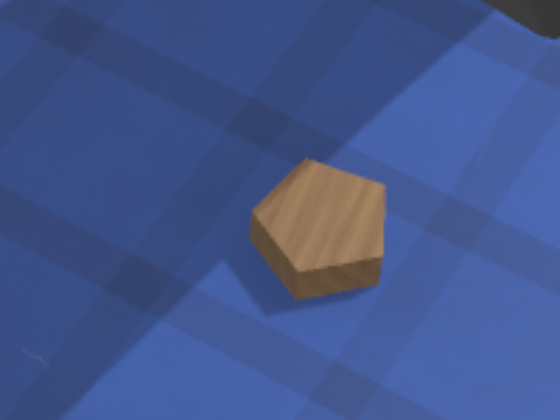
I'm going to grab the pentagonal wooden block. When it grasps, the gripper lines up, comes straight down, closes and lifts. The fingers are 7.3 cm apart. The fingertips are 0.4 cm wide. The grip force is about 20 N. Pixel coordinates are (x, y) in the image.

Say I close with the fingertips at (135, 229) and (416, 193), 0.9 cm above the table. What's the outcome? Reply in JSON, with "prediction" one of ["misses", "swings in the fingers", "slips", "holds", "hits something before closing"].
{"prediction": "holds"}
